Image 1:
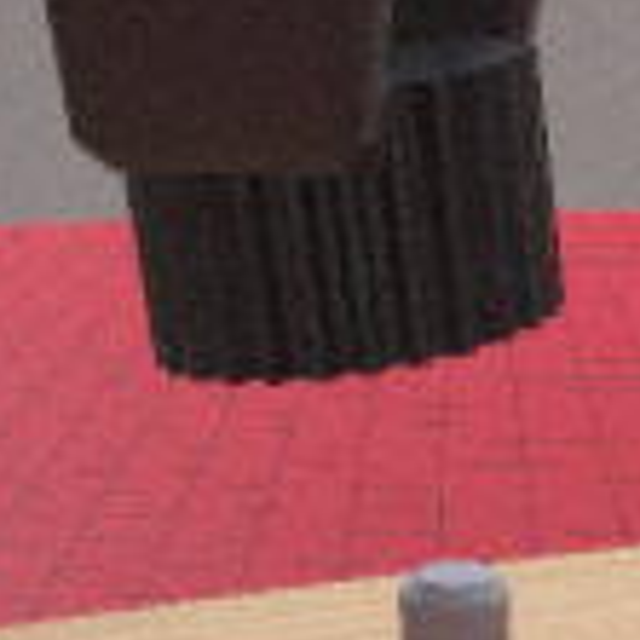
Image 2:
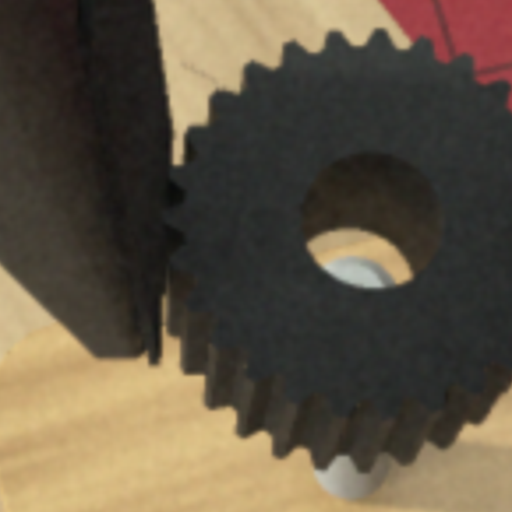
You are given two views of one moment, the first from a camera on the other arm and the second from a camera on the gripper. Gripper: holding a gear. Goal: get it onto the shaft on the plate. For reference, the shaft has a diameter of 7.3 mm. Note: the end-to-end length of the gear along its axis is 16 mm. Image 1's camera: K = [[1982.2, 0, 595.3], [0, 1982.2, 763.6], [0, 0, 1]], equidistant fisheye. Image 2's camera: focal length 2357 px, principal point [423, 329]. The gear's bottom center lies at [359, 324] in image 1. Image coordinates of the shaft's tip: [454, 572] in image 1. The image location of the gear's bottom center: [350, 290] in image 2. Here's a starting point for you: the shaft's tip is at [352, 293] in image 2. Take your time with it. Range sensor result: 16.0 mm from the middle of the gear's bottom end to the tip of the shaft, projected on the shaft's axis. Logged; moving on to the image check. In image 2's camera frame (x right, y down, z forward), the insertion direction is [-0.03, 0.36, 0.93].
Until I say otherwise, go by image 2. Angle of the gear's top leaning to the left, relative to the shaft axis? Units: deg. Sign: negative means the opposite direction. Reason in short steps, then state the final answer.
Bottom at [350, 290]
10 mm back along its center line: [363, 248]
If it were straight, that would be at [350, 234]
The difference has a component of 13.2 px to the right
At about 15.19 px/mm, that's 13.2 / 15.19 = 0.9 mm
Its top leans asin(0.9 / 10) = 5° that way, so its bottom points to the left
=> -5
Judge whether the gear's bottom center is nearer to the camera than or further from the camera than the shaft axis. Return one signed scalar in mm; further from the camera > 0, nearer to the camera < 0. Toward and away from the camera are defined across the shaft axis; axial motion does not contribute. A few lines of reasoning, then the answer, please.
Image 2: bottom at [350, 290], shaft at [352, 293]
Image 1: bottom at [359, 324], shaft at [454, 572]
Let g be the gap along the axis, d the offset away from image 2's camera, and s the offset to the right in image 2
s ≈ -0.2 mm
In image 2 it looks 0.2 mm out along the axis: 0.37 g + 0.93 d = 0.2
In image 1 it looks 15.8 mm out along the axis: 0.95 g - 0.08 d - 0.3 s = 15.8
Solving: g = 16.0 mm, d = -6.2 mm
=> -6.2
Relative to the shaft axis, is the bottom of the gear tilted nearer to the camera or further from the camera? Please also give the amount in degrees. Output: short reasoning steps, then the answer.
Bottom at [350, 290]
10 mm back along its center line: [363, 248]
If it were straight, that would be at [350, 234]
The difference has a component of 13.3 px nearer to the camera
At about 13.89 px/mm, that's 13.3 / 13.89 = 1.0 mm
Its top leans asin(1.0 / 10) = 6° that way, so its bottom points further from the camera
=> further, 6°
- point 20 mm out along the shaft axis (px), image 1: [451, 266]
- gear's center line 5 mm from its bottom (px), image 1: [348, 248]
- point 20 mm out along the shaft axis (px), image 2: [353, 187]
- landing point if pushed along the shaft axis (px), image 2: [349, 368]
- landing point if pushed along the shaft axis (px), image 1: [364, 565]
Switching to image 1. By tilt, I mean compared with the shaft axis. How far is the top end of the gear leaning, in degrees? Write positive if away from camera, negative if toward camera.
-3°
